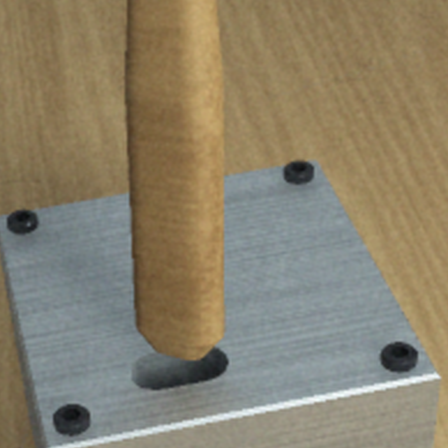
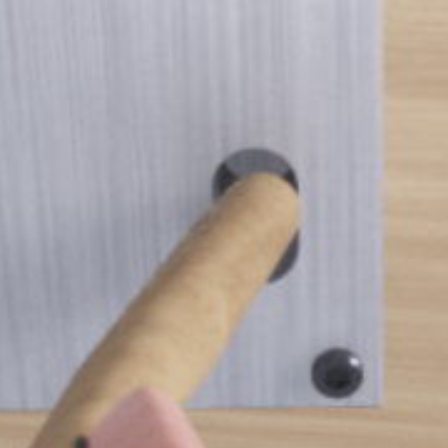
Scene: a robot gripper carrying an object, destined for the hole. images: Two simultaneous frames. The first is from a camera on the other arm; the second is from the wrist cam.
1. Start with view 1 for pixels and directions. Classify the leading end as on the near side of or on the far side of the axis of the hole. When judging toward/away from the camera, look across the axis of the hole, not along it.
far side
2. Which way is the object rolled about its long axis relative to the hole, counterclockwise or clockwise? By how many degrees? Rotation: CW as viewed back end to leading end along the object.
43° clockwise
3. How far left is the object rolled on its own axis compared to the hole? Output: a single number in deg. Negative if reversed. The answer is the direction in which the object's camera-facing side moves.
43
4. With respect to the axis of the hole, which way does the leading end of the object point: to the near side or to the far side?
near side
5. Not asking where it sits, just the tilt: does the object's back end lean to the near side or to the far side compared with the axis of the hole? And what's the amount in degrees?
12° to the far side
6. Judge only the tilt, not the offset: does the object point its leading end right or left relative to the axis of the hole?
left
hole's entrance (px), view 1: (178, 366)
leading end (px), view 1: (180, 350)
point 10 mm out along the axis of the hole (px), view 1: (175, 320)
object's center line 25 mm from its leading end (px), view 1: (176, 211)
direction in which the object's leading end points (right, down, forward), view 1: [0.04, 0.83, 0.56]
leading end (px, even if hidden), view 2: (248, 222)
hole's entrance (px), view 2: (255, 217)
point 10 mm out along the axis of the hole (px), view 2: (254, 250)
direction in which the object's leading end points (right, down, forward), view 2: [0.32, -0.33, 0.89]
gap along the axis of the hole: 3.0 mm
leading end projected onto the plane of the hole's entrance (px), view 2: (248, 213)
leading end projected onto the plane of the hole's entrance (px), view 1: (181, 363)
